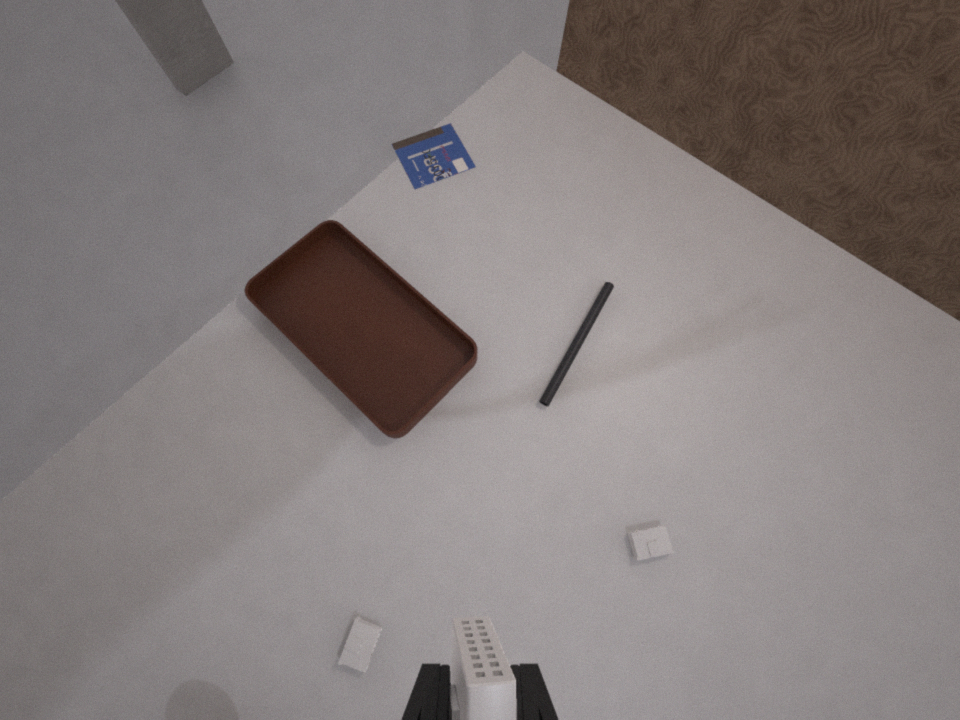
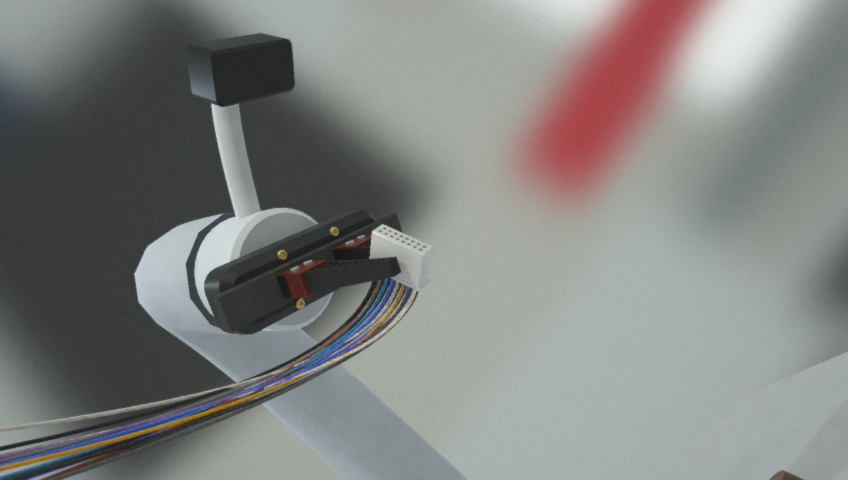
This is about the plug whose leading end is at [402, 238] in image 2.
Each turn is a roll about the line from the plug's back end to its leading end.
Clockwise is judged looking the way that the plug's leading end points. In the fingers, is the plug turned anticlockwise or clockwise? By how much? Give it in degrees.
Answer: clockwise, 9 degrees
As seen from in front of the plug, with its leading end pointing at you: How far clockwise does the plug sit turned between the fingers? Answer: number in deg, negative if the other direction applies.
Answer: -9
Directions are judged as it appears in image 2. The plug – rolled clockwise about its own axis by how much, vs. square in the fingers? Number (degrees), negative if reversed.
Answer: -9
